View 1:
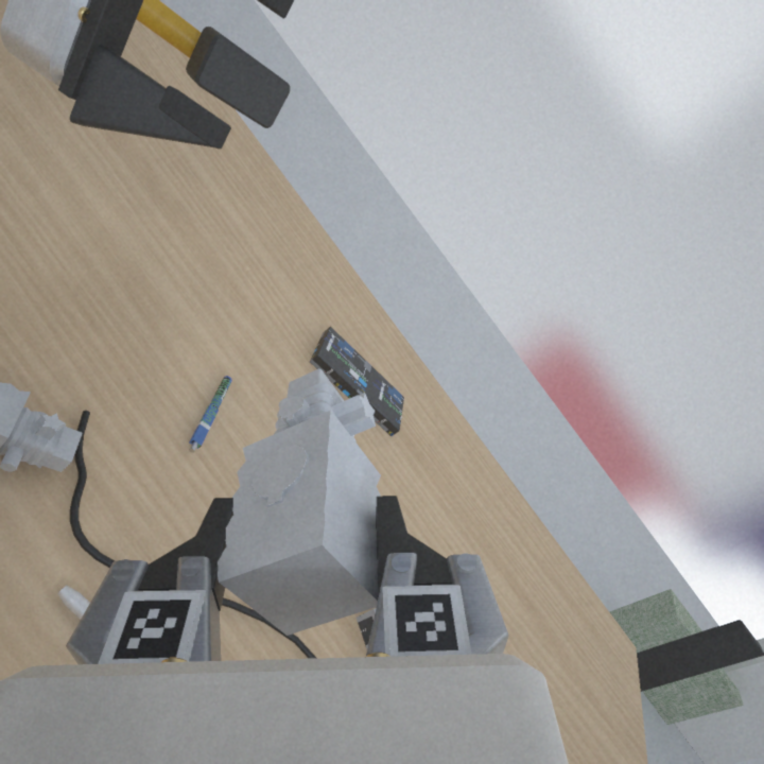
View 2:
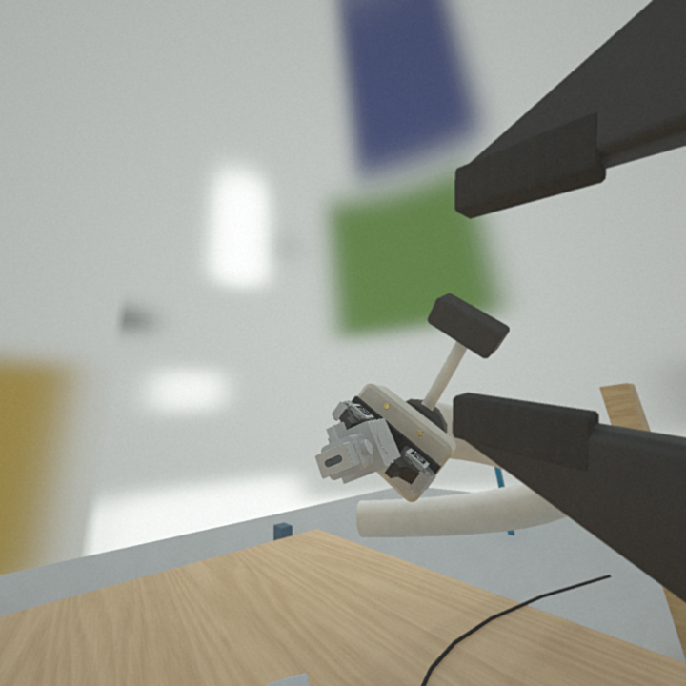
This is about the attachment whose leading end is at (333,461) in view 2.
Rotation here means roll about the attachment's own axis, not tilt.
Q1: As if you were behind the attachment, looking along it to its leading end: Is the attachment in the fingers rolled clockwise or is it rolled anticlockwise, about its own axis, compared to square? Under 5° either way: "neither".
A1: Anticlockwise

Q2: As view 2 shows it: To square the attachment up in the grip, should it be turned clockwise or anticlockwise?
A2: Anticlockwise

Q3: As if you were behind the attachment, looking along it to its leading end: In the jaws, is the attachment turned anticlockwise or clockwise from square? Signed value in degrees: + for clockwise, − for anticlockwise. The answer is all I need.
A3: -29

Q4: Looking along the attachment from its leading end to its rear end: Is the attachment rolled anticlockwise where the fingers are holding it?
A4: No

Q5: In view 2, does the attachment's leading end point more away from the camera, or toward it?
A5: Toward
